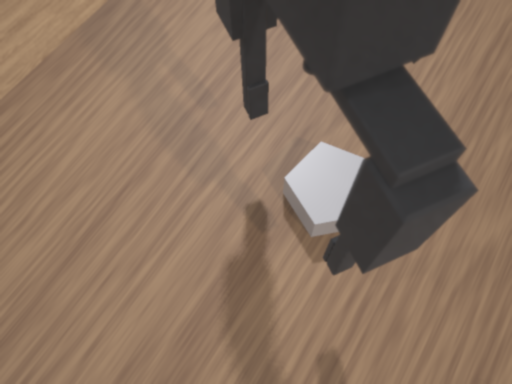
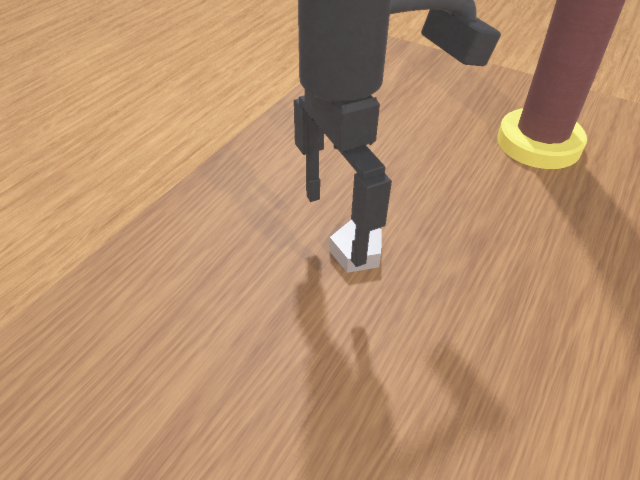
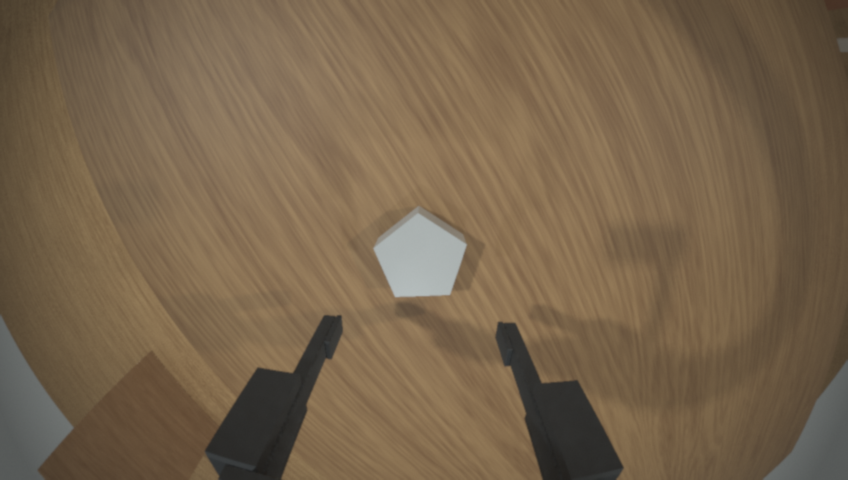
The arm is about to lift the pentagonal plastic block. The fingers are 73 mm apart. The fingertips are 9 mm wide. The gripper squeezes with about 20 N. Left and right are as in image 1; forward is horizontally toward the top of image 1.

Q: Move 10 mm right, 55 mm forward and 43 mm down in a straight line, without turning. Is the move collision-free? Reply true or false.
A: false
